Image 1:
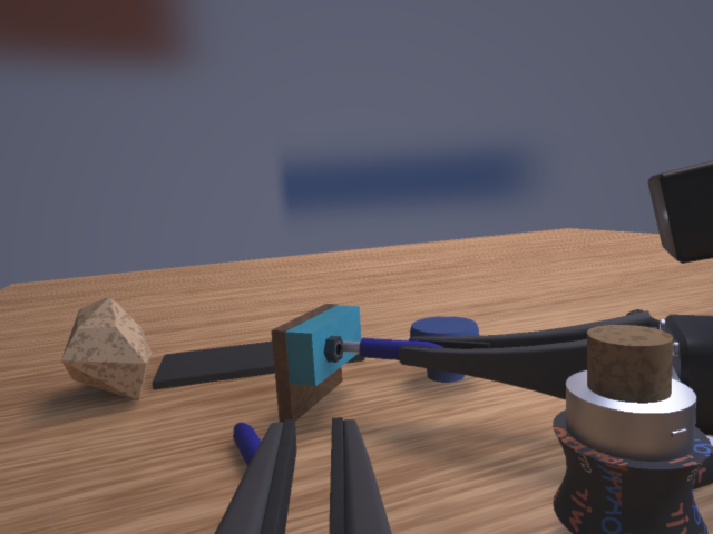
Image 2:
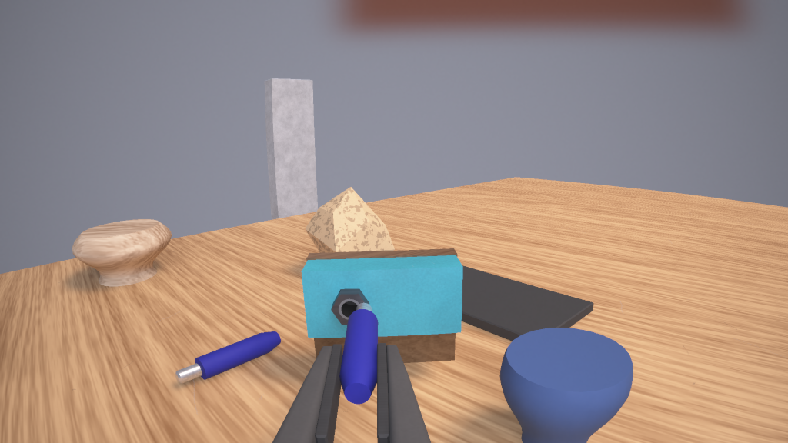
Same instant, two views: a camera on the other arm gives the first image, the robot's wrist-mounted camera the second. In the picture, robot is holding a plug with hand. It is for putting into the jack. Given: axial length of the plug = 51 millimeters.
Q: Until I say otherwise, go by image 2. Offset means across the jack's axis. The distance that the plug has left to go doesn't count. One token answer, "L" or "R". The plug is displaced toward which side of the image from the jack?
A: R
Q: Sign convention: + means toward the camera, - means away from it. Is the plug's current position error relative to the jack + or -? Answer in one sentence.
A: The error is +.
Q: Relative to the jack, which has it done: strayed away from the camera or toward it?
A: toward
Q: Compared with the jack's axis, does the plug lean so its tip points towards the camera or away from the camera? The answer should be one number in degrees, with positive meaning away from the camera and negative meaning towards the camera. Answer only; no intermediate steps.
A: 0
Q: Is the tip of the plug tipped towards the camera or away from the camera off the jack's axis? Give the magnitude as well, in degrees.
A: 0°
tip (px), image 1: [343, 346]
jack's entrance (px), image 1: [338, 349]
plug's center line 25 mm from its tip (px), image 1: [389, 349]
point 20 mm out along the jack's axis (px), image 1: [376, 352]
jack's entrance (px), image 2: [350, 309]
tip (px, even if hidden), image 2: [364, 309]
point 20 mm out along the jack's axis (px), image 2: [345, 335]
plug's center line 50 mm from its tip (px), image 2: [357, 391]
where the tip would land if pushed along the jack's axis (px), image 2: [364, 309]
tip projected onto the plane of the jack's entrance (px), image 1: [342, 346]
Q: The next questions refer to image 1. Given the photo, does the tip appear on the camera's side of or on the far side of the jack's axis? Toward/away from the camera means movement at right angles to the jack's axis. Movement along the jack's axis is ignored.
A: far side
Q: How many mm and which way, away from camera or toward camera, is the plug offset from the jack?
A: 4.6 mm away from the camera.
